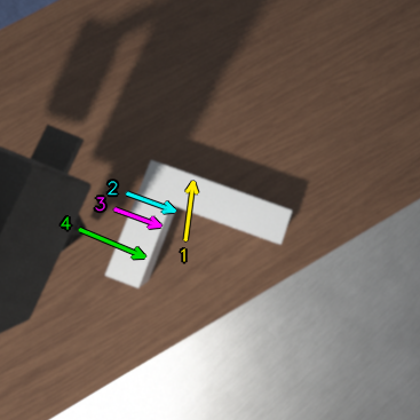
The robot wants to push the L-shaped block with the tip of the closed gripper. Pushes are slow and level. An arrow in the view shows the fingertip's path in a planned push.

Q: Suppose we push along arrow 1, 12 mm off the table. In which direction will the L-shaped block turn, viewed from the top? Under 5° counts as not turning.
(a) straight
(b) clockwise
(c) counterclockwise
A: a
